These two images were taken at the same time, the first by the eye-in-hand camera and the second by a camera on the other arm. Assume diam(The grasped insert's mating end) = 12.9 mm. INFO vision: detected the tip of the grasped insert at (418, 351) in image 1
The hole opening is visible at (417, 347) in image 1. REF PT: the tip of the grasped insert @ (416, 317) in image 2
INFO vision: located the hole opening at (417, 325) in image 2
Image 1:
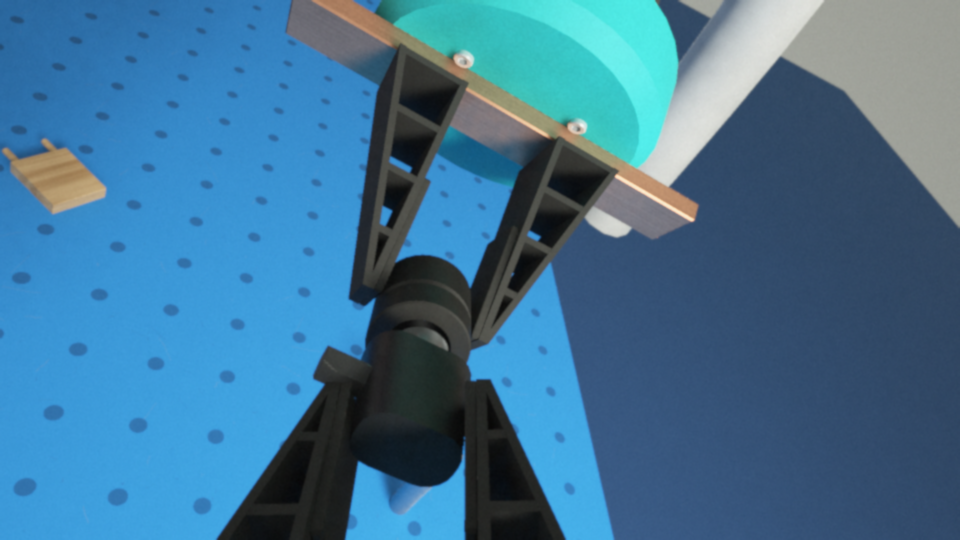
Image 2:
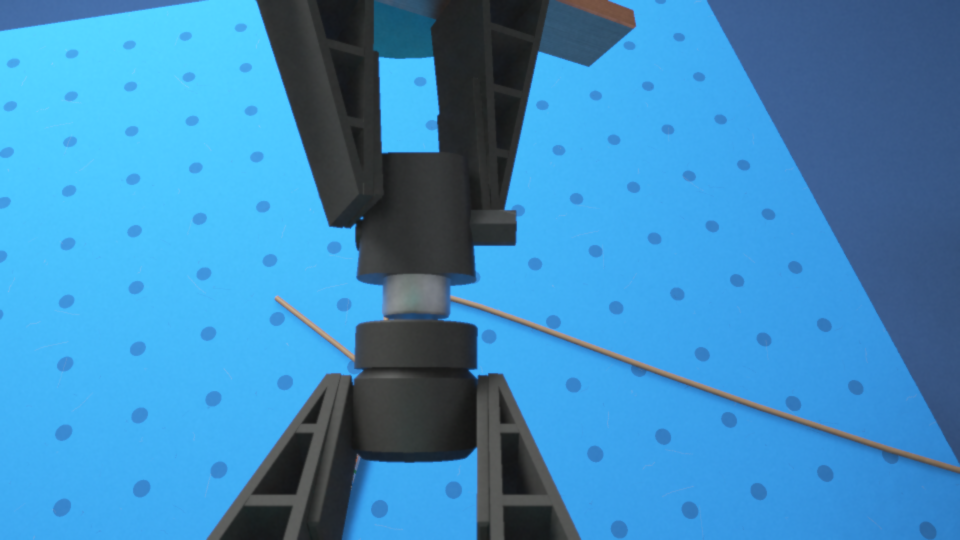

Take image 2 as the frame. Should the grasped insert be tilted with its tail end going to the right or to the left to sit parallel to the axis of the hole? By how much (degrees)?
0°
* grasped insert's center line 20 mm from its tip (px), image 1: (411, 412)
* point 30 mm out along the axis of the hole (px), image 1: (405, 444)
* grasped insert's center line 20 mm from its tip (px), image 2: (418, 214)
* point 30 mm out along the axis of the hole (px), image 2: (419, 173)
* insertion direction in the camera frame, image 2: [0.00, 0.98, -0.18]
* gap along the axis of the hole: 2 mm
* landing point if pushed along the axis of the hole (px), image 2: (416, 325)
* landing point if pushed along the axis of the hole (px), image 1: (419, 346)
